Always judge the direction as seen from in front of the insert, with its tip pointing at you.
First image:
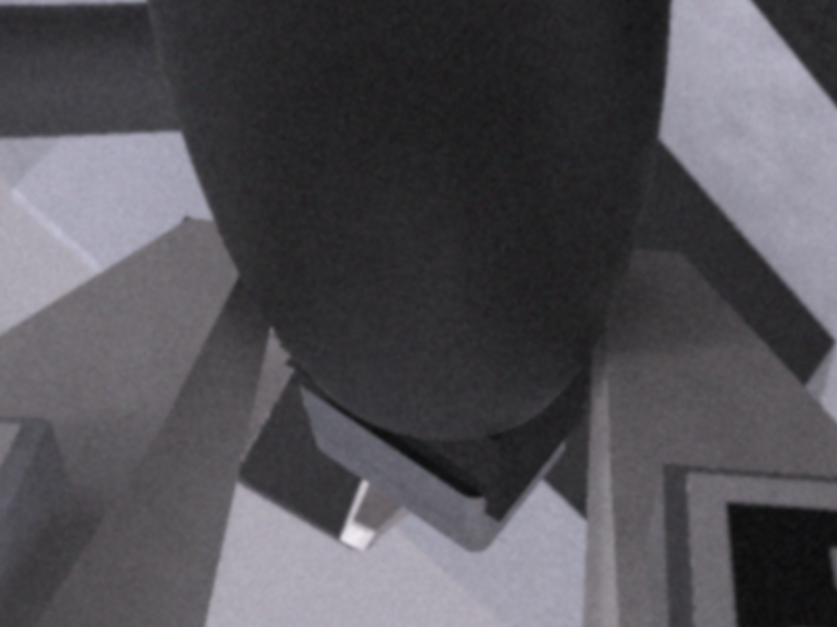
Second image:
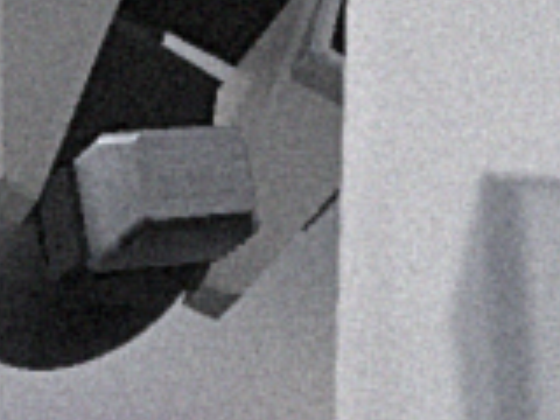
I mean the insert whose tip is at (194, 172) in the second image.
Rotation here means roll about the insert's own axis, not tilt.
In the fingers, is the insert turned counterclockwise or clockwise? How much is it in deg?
32° counterclockwise

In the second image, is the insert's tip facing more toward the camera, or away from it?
toward

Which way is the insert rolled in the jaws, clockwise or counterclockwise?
counterclockwise
